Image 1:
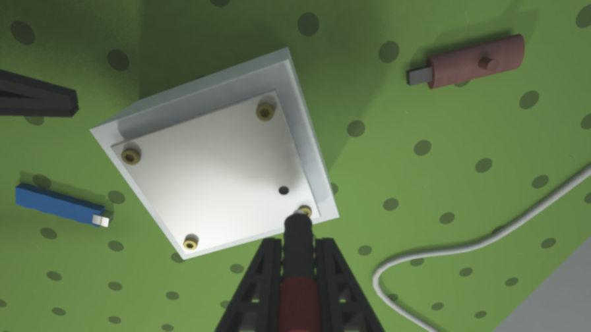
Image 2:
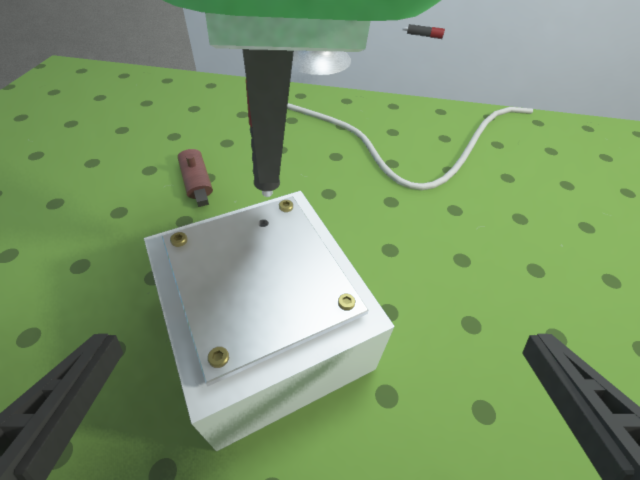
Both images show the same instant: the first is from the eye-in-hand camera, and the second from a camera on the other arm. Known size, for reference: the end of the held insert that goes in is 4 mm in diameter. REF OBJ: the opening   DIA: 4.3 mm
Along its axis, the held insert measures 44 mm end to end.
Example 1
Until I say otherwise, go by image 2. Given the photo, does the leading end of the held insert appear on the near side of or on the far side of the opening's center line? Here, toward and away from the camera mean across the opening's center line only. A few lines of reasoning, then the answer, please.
Image 2: tip at (267, 193), opening at (263, 223)
Image 1: tip at (298, 213), opening at (283, 190)
Let g be the gap along the axis, d the offset away from image 2's camera, and s the offset to the right in image 2
s ≈ 2.7 mm
In image 2 it looks 11.2 mm out along the axis: 0.69 g + 0.72 d - 0.01 s = 11.2
In image 1 it looks 5.2 mm across the axis (right is positive): 1.0 d + 0.05 s = 5.2
Solving: g = 11.0 mm, d = 5.1 mm
Answer: Far side
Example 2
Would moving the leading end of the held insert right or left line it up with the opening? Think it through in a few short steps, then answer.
Tip at (267, 193), opening at (263, 223)
Gap along the axis ≈ 11.0 mm
Pushed straight in, it lands at (269, 213)
Its miss has a component of 6.7 px right
Scale that way ≈ 2.52 px/mm
Offset = 6.7 / 2.52 = 2.7 mm
Answer: Left
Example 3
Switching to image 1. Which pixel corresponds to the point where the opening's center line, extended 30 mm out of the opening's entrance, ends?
(282, 247)
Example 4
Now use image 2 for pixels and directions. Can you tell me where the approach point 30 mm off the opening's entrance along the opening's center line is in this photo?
(256, 161)
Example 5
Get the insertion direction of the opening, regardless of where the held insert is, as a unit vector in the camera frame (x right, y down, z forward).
[-0.04, 0.64, 0.76]
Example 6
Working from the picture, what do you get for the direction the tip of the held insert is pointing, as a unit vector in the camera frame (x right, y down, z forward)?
[-0.09, 0.63, 0.78]
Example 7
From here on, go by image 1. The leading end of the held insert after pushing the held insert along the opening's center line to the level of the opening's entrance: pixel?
(297, 196)
